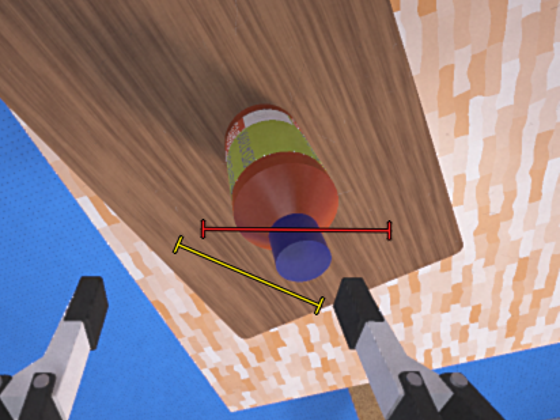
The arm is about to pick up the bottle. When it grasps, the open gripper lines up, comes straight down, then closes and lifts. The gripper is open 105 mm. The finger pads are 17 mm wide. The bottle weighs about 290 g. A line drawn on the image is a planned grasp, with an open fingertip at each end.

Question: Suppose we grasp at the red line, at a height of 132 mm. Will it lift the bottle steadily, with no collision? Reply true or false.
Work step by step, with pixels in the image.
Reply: Open fingertips: [203, 229] and [389, 230]
Way in: clear.
The fingers overlap it by 24 mm from their tips.
Width at the pads: 27 mm
Once gripped, the pads press on it head-on.
Weight: about 290 g
Center of mass: [273, 175], 2 mm horizontally from the middle of where it's gripped
The pads can hold that.
Answer: true
